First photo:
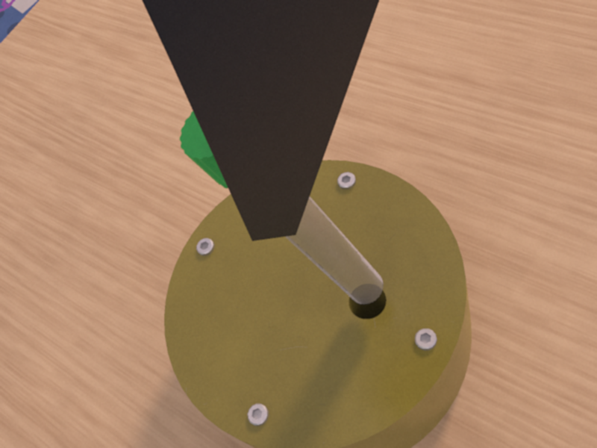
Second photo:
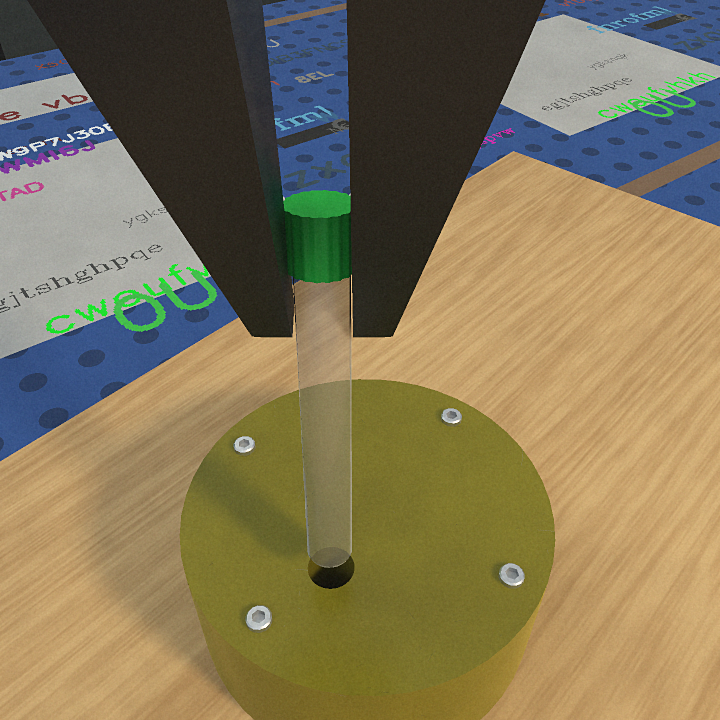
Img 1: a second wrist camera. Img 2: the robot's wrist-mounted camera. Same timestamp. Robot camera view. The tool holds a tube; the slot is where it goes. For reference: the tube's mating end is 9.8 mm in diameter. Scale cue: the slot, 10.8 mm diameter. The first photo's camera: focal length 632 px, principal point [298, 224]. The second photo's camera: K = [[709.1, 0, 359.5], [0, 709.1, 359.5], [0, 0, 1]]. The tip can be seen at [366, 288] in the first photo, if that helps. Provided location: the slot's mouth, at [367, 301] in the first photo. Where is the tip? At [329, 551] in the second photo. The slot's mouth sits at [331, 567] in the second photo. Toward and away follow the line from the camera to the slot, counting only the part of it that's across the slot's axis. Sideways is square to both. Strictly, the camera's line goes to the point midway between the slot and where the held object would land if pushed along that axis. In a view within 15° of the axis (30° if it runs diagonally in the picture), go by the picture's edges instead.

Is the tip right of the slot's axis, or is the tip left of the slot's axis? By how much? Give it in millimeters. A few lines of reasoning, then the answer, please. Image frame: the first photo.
Tip at [366, 288], slot at [367, 301]
Gap along the axis ≈ 8.8 mm
Pushed straight in, it lands at [372, 299]
Its miss has a component of 5.2 px right
Scale that way ≈ 3.54 px/mm
Offset = 5.2 / 3.54 = 1.5 mm
=> 1.5 mm right

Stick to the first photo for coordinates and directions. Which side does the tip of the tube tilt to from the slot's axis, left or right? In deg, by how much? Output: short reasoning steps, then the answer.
Tip at [366, 288]
30 mm back along its center line: [324, 244]
If it were straight, that would be at [343, 238]
The difference has a component of 20.4 px left
At about 4.32 px/mm, that's 20.4 / 4.32 = 4.7 mm
Its tail end leans asin(4.7 / 30) = 9° that way, so its tip points right
=> 9° right
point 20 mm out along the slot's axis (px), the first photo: [353, 272]
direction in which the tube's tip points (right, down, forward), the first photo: [0.42, 0.42, 0.80]
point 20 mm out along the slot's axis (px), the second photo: [328, 516]
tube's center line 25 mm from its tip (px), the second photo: [327, 465]
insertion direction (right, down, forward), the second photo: [0.00, 0.74, 0.68]
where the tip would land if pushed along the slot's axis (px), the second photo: [330, 573]

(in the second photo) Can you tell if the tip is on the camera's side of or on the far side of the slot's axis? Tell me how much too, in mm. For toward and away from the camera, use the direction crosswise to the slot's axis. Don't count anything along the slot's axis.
1.5 mm to the camera's side

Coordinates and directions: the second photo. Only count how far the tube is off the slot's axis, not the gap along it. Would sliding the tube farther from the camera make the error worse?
No
